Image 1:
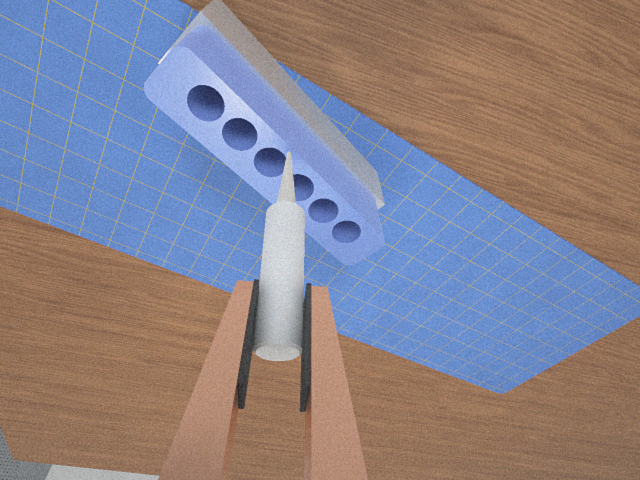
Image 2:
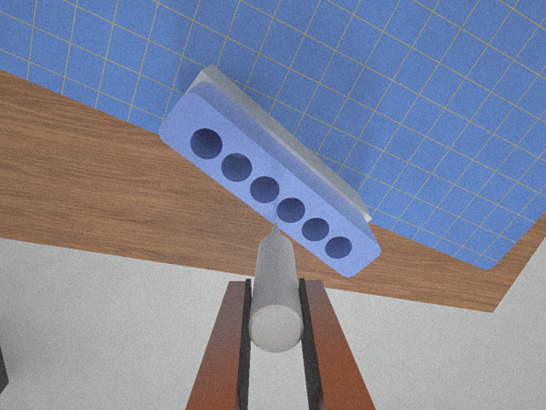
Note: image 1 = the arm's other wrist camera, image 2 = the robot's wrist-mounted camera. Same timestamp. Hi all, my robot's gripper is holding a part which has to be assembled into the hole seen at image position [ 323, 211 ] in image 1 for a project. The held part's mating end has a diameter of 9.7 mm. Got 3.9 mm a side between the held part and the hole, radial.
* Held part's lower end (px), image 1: (289, 153)
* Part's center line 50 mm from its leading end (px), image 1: (284, 229)
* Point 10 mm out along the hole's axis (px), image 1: (323, 221)
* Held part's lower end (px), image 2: (275, 223)
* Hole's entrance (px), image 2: (236, 167)
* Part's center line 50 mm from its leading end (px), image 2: (275, 257)
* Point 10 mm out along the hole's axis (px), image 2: (235, 174)
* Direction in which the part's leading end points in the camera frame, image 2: [0.01, -0.26, 0.97]
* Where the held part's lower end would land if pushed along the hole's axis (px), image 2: (275, 221)
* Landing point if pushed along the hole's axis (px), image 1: (289, 150)
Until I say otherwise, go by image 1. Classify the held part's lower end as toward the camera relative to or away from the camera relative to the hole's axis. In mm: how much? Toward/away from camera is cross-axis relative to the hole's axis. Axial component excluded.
Toward, 37.2 mm
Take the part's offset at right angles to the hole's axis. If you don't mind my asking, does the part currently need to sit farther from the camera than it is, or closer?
farther
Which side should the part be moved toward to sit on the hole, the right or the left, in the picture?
right
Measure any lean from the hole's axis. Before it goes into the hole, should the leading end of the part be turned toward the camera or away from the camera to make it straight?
away
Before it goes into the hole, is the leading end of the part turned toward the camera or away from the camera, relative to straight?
toward
